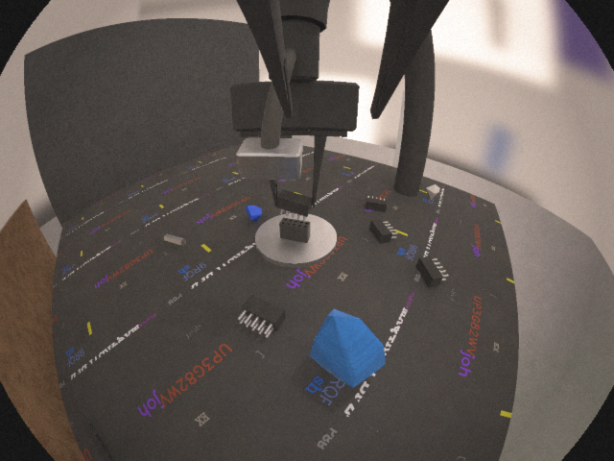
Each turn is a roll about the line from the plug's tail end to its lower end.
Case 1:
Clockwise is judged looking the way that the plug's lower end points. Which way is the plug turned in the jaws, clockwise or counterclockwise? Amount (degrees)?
clockwise, 16°
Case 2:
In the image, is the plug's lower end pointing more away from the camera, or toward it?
away
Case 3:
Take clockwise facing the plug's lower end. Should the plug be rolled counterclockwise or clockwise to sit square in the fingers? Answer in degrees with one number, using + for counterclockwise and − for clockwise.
-16
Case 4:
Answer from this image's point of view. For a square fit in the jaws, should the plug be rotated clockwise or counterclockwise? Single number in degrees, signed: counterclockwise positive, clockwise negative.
16
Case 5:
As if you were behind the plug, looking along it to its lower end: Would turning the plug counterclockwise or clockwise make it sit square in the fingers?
counterclockwise
